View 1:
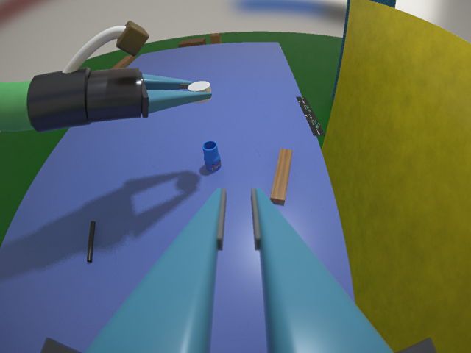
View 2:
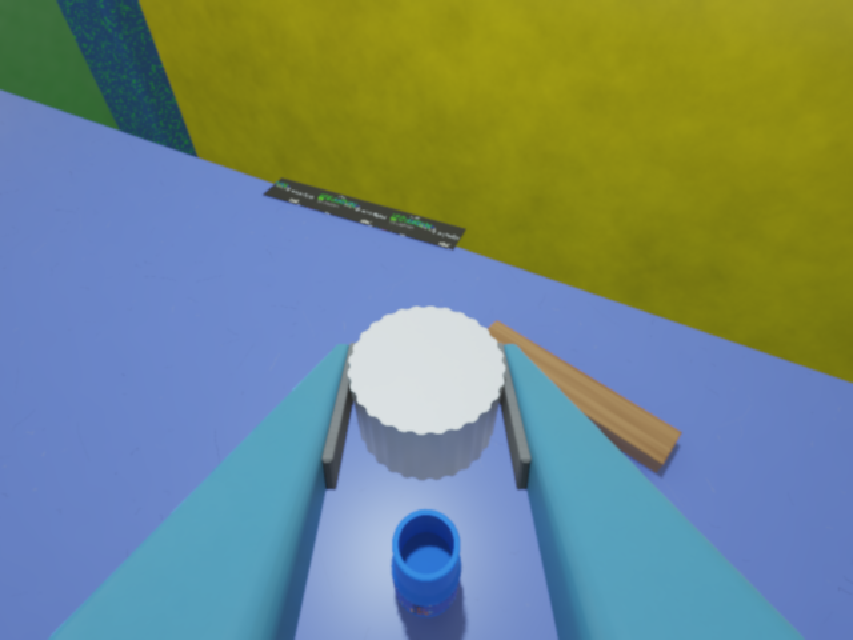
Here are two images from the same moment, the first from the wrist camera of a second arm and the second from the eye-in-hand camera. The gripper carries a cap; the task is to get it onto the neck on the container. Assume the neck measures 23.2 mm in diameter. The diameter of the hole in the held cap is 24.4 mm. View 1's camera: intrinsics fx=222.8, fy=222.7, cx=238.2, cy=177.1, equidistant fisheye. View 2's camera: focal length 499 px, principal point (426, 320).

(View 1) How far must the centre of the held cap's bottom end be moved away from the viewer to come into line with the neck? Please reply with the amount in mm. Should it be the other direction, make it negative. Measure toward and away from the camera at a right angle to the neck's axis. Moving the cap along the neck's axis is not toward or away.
0.1
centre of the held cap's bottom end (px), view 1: (200, 98)
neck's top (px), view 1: (209, 145)
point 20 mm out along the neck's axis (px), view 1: (207, 135)
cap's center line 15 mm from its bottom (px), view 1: (199, 88)
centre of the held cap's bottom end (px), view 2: (426, 415)
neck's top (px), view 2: (426, 543)
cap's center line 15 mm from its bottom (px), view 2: (426, 374)
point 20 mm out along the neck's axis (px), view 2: (426, 521)
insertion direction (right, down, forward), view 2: [0.00, 0.66, 0.75]
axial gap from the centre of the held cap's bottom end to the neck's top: 83.1 mm
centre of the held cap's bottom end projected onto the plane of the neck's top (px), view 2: (426, 543)
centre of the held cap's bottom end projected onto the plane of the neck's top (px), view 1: (209, 145)
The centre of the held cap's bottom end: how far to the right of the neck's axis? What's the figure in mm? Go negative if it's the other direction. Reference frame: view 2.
0.1
